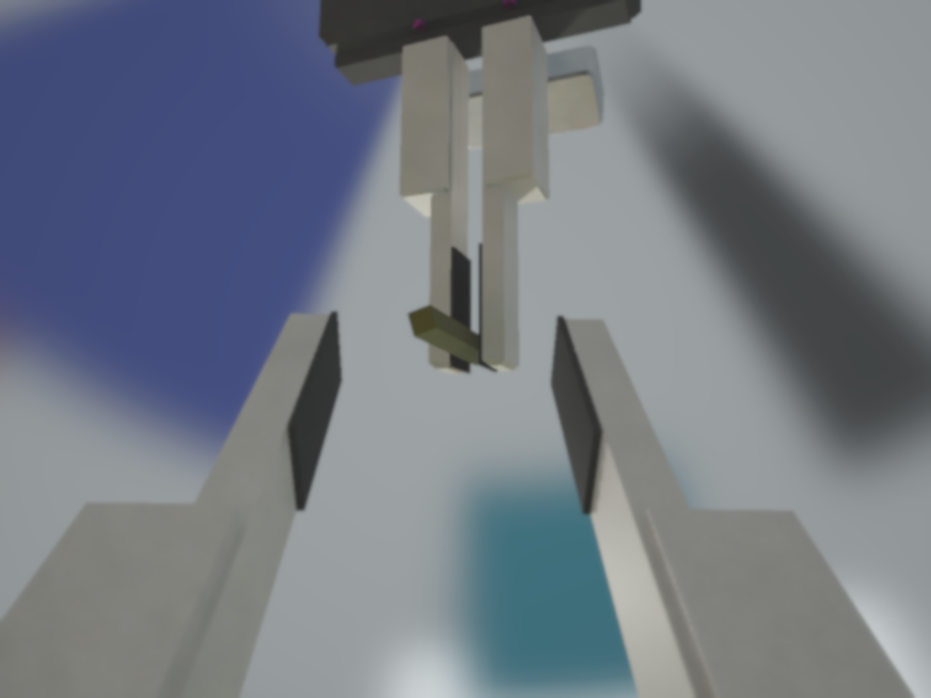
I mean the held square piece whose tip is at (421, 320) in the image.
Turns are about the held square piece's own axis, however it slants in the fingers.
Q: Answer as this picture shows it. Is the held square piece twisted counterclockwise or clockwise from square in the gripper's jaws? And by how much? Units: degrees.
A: Counterclockwise, 17°
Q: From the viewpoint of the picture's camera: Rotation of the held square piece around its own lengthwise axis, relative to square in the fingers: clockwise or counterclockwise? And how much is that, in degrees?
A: Counterclockwise, 17°
